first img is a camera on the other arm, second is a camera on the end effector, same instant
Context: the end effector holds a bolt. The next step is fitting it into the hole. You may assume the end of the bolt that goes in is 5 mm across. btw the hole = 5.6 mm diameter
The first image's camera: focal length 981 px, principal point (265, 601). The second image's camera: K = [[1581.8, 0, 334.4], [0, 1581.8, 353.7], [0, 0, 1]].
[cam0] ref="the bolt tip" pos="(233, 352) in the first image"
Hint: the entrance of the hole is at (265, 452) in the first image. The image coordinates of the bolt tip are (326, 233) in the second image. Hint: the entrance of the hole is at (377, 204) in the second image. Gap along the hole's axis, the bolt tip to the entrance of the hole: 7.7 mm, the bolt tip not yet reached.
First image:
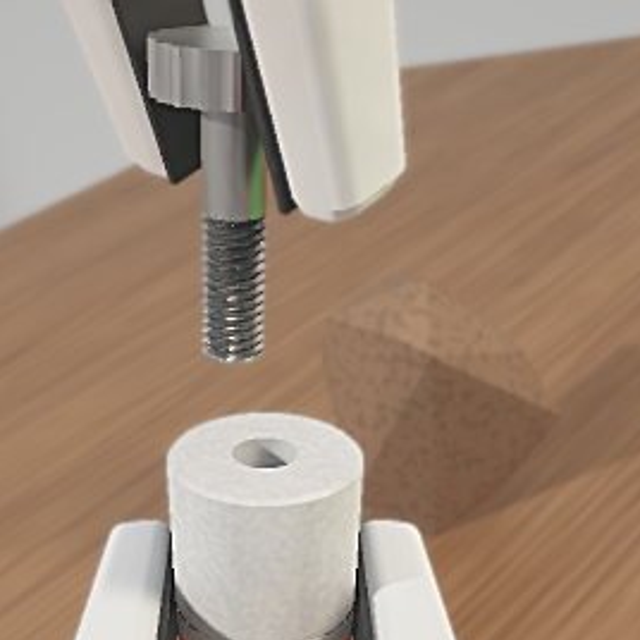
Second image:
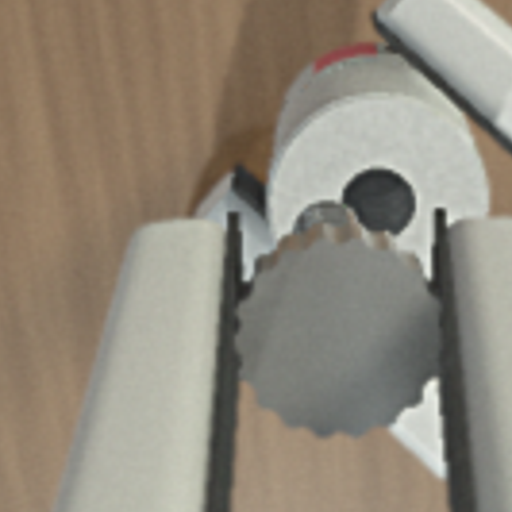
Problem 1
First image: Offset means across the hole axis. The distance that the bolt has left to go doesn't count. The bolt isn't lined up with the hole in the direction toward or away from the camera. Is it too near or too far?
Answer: Too far
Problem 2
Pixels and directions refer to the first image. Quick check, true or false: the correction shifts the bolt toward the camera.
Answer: True
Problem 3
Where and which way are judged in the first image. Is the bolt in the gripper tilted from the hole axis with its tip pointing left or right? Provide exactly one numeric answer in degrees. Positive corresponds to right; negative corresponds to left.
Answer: -1.4
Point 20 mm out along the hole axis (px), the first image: (265, 201)
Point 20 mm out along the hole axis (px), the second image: (386, 286)
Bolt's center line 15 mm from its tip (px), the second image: (334, 300)
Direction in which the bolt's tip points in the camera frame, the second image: [-0.04, -0.34, 0.94]
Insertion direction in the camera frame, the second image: [0.00, -0.34, 0.94]
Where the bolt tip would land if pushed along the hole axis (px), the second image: (326, 205)
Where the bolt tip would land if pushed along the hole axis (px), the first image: (235, 438)
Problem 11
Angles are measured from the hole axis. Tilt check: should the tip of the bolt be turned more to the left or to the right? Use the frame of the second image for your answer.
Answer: right
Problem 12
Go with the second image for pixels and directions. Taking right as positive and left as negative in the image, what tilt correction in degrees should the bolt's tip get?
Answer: 2.1°
